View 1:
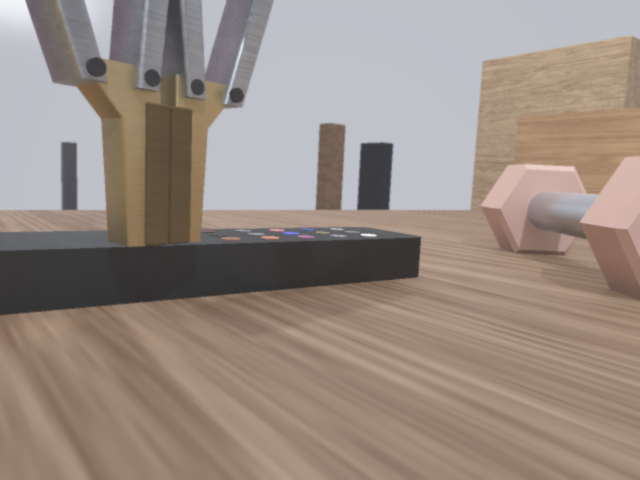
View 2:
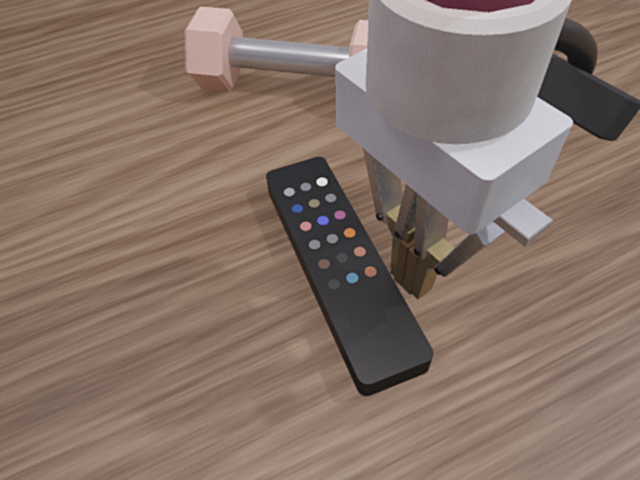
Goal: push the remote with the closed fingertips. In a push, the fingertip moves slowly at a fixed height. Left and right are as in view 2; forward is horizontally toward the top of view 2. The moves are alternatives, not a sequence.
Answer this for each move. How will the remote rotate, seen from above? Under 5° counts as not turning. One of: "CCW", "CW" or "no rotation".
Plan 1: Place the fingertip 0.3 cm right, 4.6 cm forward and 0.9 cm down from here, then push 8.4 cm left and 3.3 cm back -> CCW
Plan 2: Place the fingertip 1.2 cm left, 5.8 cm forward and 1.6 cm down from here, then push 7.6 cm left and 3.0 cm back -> CCW
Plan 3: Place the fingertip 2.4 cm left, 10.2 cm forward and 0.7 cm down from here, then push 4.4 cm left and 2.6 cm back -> CCW
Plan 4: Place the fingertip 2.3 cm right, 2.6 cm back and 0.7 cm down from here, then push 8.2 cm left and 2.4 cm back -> CW
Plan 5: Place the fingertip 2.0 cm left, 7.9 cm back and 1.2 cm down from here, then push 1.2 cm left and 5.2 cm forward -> no rotation
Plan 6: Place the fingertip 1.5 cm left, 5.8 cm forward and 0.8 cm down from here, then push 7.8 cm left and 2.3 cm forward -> CCW
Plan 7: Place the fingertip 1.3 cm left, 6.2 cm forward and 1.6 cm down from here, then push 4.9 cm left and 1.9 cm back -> CCW
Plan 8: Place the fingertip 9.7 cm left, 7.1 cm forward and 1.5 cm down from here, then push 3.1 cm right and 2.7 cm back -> CW
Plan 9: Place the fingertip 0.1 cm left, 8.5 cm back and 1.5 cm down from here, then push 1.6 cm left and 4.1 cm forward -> no rotation
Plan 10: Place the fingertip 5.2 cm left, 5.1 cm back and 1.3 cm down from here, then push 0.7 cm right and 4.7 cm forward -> CCW
